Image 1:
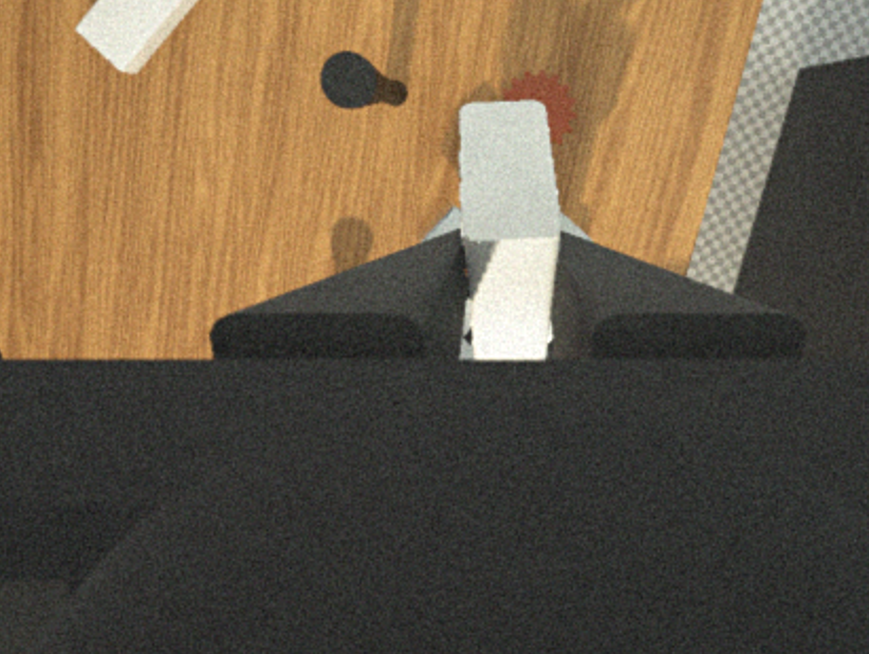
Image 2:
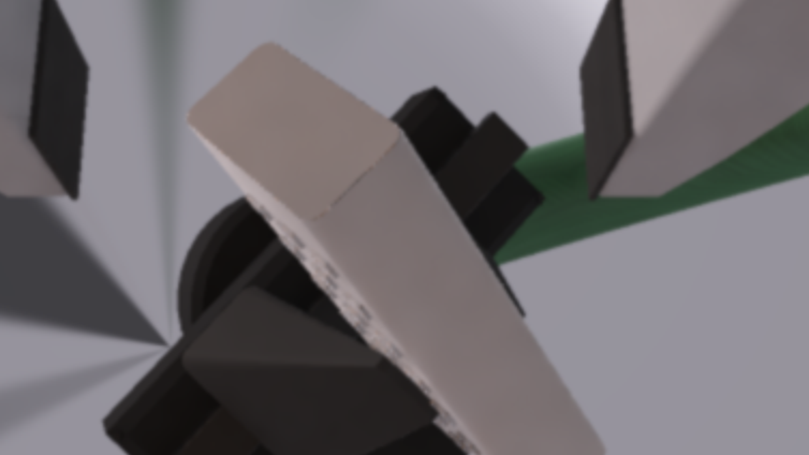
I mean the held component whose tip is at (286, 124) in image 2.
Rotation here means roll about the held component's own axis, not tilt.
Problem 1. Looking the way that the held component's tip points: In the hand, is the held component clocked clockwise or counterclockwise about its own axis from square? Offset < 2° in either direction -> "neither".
Counterclockwise
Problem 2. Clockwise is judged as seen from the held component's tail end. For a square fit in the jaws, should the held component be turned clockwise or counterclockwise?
Clockwise
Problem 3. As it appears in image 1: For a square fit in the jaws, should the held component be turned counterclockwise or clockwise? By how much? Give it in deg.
Clockwise, 4°
